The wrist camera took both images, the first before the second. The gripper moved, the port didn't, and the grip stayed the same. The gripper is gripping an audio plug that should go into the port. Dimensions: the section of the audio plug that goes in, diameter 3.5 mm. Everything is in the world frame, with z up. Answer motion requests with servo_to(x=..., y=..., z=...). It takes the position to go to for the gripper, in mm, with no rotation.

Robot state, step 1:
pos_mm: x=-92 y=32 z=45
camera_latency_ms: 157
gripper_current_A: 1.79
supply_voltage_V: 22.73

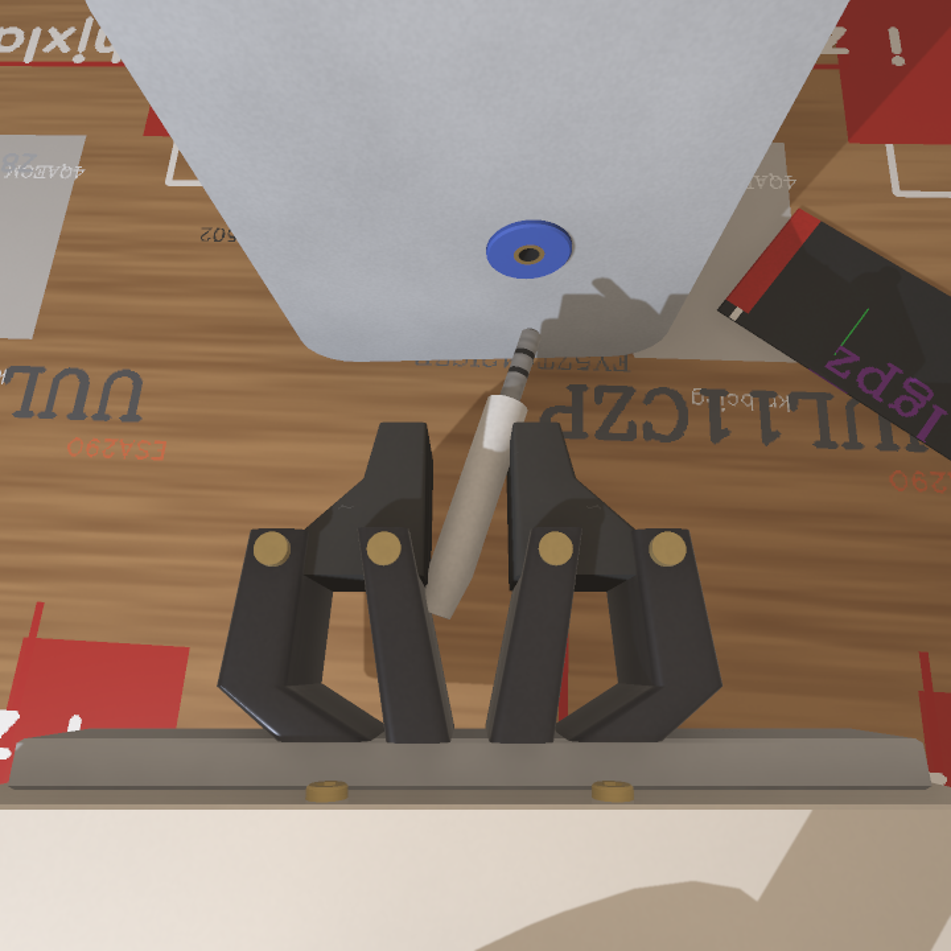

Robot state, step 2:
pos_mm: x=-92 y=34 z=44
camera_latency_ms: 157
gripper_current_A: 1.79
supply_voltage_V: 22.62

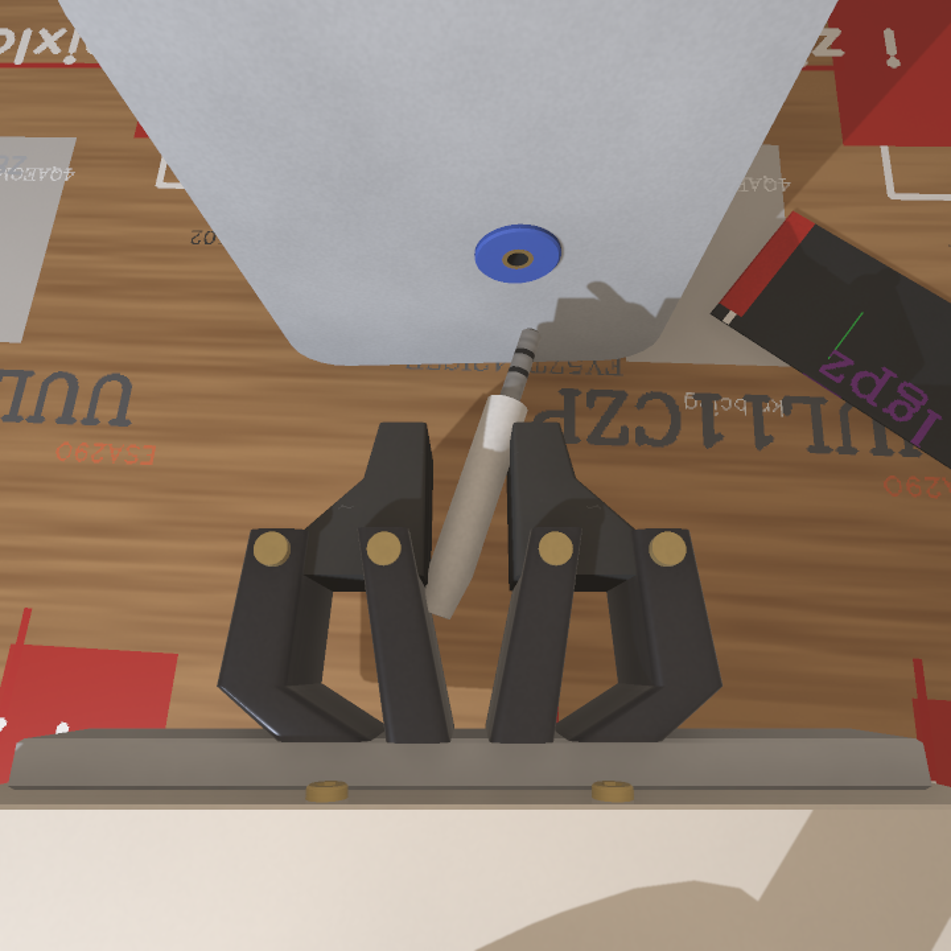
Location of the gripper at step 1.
x=-92 y=32 z=45
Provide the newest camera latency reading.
157 ms
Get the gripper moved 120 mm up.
servo_to(x=-92, y=34, z=164)
